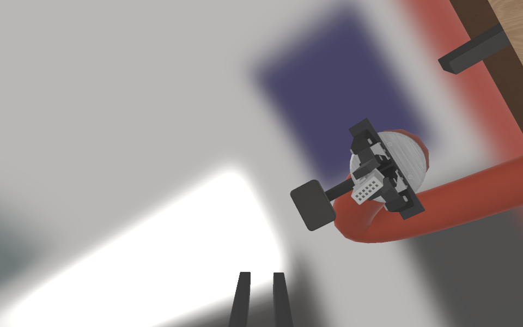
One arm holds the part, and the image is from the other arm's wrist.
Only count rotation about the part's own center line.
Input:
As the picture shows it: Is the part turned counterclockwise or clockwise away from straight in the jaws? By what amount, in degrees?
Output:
Counterclockwise, 12°

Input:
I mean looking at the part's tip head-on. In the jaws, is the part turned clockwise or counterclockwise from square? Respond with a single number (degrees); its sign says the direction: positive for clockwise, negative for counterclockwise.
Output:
-12

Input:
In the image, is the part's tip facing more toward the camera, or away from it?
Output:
Toward

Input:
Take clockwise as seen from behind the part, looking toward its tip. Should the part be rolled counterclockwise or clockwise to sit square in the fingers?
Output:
Counterclockwise
